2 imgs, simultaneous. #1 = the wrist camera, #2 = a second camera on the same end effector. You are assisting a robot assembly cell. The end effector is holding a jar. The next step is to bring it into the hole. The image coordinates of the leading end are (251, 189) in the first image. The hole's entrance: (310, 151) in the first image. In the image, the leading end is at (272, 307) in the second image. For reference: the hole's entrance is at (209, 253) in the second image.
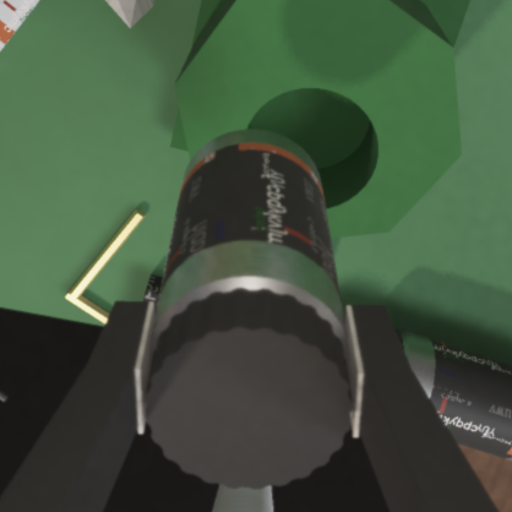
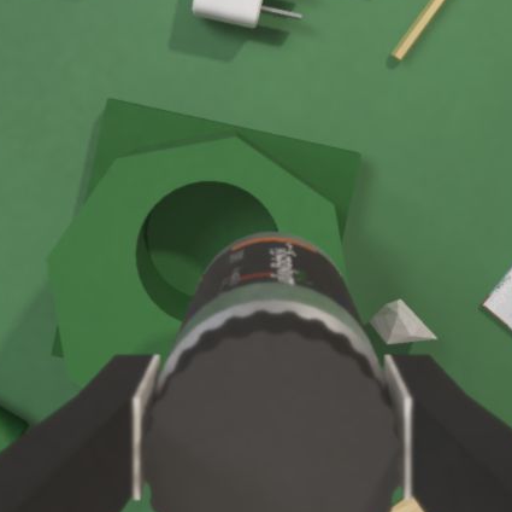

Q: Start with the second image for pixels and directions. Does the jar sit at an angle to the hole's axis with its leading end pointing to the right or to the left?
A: right
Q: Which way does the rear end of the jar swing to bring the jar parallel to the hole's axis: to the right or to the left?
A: right
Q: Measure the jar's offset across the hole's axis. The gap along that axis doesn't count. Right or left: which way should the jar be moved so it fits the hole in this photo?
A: left
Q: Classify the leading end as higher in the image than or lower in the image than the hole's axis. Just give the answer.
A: lower
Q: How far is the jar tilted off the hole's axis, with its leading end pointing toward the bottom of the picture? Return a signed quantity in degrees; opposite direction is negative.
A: +0.7
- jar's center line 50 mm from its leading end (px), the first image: (250, 291)
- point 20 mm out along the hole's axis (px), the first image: (310, 176)
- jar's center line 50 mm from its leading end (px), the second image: (272, 372)
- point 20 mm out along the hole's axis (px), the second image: (207, 267)
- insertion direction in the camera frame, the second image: [-0.06, -0.01, 1.00]
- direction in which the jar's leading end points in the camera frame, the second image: [0.00, 0.00, 1.00]
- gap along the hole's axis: 42 mm
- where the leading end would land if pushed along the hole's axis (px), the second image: (264, 271)
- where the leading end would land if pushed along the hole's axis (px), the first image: (259, 133)
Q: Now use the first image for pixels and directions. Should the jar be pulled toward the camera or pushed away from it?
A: pushed
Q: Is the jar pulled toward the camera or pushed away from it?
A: pulled
